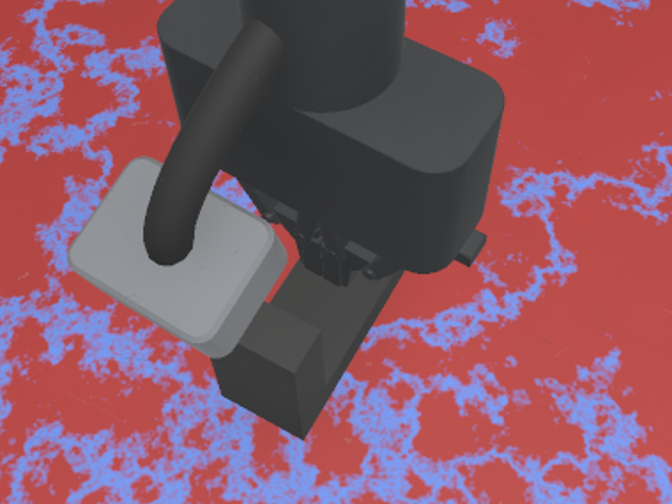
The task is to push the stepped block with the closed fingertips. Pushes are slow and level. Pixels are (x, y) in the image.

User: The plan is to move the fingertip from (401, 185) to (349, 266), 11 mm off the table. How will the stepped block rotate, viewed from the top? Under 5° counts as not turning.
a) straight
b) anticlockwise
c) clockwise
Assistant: a
